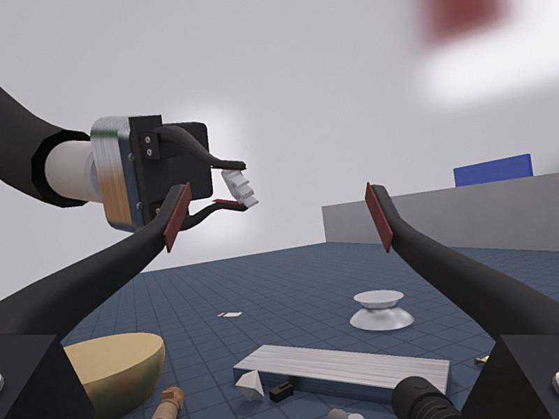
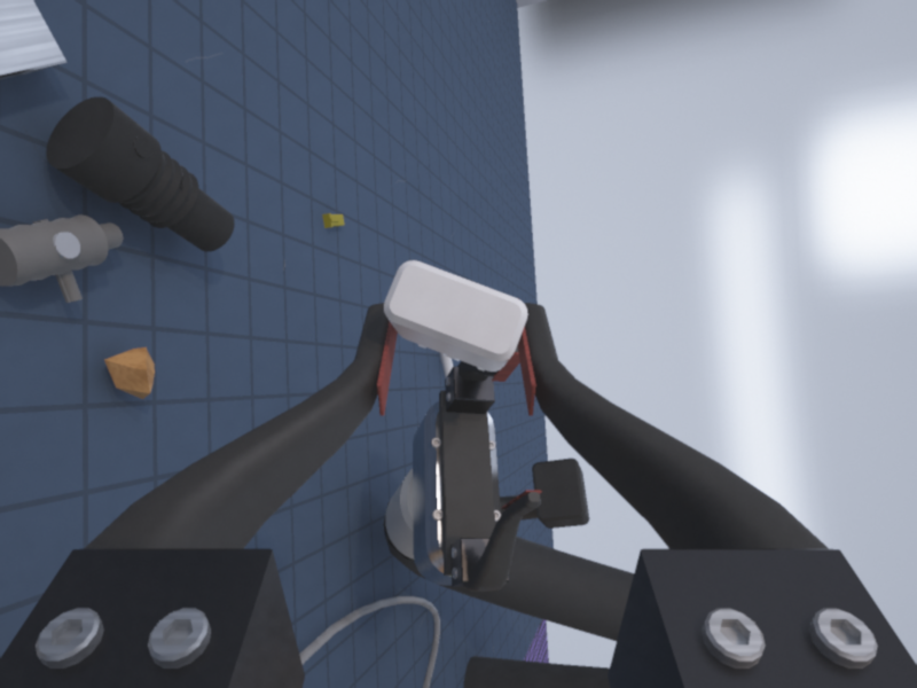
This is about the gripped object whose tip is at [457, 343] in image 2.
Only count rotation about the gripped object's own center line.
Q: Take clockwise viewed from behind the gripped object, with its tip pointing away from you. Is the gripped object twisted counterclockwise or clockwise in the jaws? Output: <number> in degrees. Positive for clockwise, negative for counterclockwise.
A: 21
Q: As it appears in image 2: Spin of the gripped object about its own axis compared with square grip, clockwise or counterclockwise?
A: clockwise
